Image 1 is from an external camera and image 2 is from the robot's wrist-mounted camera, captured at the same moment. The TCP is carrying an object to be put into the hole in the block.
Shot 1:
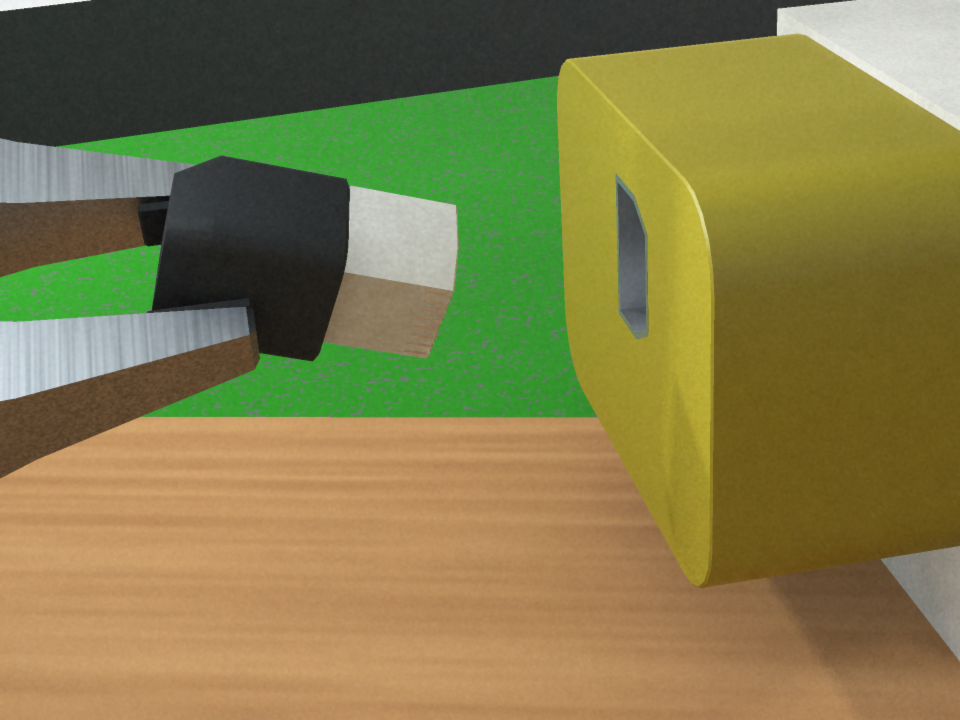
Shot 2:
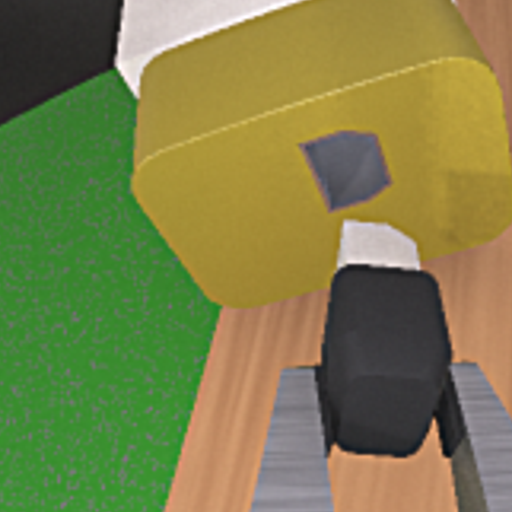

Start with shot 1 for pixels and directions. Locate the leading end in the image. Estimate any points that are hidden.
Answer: (439, 290)
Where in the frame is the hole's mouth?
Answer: (632, 264)
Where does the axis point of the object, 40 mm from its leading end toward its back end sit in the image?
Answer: (168, 243)
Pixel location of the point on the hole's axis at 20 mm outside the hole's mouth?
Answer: (502, 281)
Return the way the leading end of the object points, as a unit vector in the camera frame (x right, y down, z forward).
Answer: [0.96, 0.15, 0.23]
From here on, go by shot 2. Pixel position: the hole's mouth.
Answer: (349, 169)
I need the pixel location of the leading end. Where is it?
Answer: (372, 269)
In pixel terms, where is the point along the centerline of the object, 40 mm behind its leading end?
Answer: (385, 414)
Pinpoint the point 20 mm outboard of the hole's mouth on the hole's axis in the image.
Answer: (364, 234)
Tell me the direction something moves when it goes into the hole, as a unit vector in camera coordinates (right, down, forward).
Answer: [-0.03, -0.82, 0.57]
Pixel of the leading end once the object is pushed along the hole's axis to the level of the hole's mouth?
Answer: (349, 169)
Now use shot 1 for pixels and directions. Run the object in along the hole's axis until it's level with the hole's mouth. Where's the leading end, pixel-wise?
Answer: (632, 264)
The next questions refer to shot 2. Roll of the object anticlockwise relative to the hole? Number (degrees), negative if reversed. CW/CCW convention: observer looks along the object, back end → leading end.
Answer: -24
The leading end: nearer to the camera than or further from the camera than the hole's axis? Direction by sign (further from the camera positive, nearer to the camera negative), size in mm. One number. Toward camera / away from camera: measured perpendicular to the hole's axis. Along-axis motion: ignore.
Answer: 0.0
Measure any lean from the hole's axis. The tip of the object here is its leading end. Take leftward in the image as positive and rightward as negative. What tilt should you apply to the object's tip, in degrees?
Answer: 4°
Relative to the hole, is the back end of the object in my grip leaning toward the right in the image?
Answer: No
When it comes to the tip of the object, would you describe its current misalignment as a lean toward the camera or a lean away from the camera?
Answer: Away
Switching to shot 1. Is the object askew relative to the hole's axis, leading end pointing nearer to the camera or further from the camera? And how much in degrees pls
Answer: further, 5°
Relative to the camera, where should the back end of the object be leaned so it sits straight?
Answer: Away from the camera
